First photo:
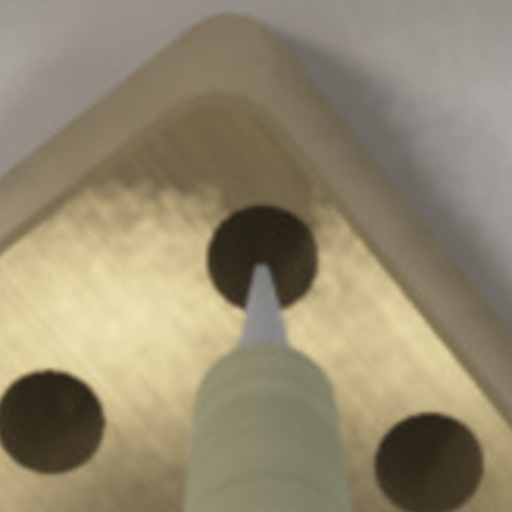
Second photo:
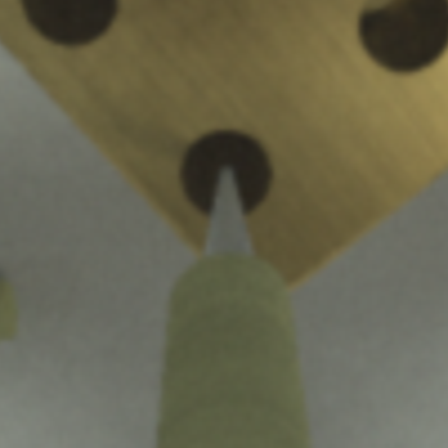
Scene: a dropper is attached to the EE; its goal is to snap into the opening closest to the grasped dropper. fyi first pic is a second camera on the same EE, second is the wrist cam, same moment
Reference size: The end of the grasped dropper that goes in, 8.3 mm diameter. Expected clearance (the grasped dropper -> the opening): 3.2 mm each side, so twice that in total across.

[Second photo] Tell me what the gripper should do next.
It's lined up and straight, so guide it straight in.
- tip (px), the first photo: [262, 271]
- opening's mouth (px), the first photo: [262, 259]
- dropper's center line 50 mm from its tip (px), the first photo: [264, 395]
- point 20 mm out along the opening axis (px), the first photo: [262, 302]
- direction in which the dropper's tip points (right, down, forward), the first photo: [-0.01, -0.21, 0.98]
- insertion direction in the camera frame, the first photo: [0.00, -0.21, 0.98]
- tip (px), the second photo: [226, 172]
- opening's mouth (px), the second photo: [226, 174]
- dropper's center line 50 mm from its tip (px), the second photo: [229, 294]
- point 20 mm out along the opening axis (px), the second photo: [228, 215]
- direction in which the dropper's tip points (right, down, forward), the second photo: [-0.01, -0.46, 0.89]
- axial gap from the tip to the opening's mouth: 2.0 mm
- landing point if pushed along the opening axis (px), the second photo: [226, 168]
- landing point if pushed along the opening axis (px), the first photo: [262, 266]

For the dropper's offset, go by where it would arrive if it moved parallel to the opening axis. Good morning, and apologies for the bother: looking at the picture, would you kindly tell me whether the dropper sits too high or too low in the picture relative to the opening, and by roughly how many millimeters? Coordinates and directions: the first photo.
Too low, by 0.9 mm
